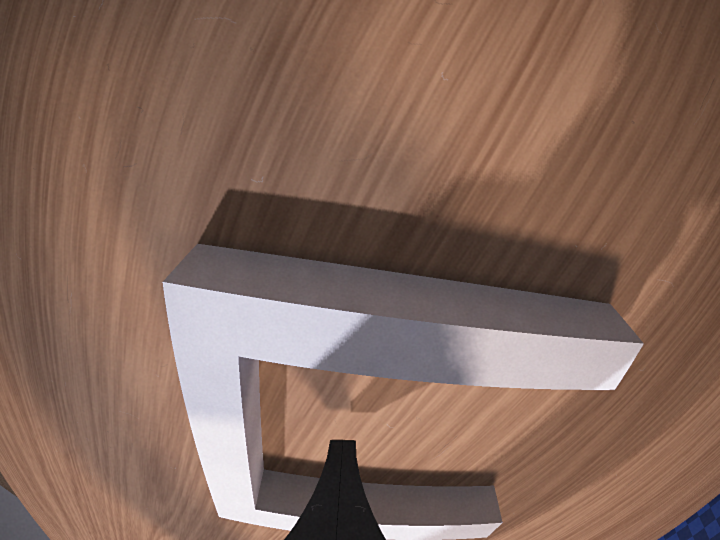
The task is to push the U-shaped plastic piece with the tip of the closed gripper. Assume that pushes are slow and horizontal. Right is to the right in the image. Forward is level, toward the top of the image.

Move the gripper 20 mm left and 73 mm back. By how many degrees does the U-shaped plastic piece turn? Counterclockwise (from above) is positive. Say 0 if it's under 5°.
0
